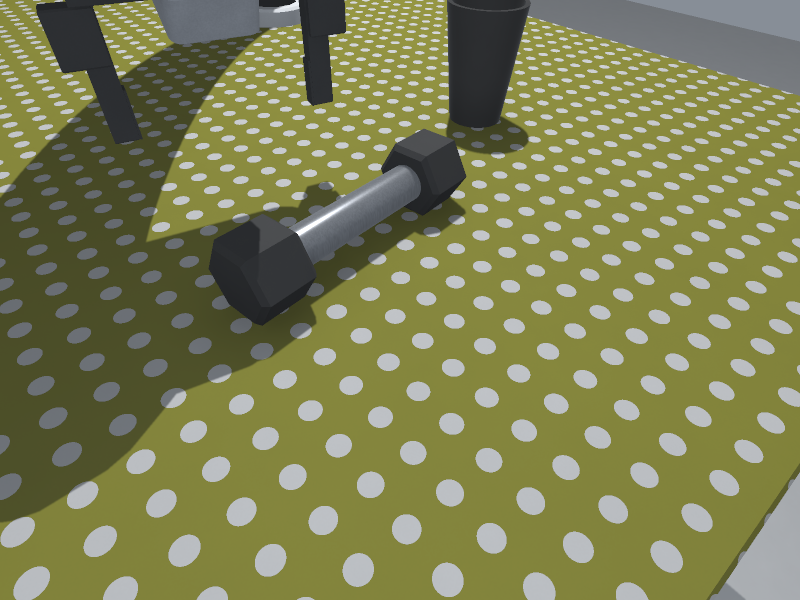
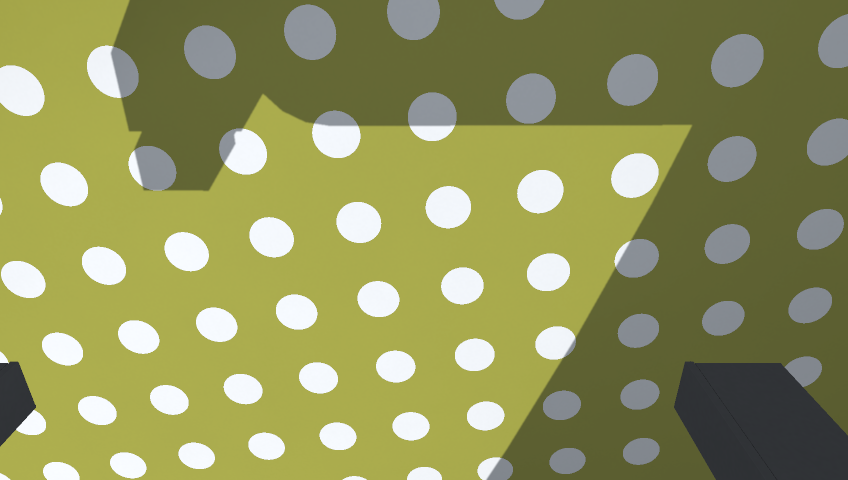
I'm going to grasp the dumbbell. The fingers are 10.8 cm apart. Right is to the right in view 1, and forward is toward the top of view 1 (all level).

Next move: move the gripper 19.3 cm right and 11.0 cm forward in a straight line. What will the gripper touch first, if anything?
The cup
